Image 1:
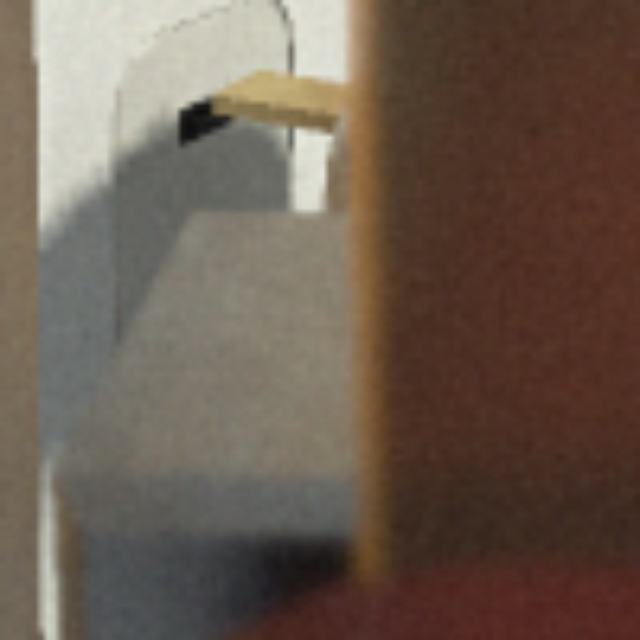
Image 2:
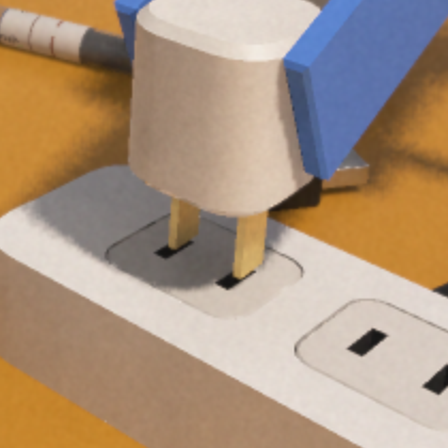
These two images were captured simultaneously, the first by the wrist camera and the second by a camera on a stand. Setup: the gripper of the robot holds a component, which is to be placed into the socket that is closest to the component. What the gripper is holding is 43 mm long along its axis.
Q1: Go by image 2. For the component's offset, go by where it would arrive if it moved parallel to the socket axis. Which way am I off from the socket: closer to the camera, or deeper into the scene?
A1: Closer to the camera.

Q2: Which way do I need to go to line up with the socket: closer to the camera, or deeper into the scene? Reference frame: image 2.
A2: Deeper into the scene.

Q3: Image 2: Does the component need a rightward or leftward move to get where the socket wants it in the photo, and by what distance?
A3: Leftward, 2 mm
